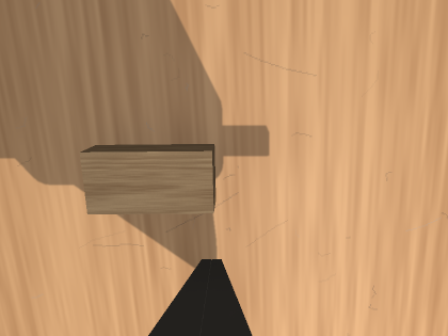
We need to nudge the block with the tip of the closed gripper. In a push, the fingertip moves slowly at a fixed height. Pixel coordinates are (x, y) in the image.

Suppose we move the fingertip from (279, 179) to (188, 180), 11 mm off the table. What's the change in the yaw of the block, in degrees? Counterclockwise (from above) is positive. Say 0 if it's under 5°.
0
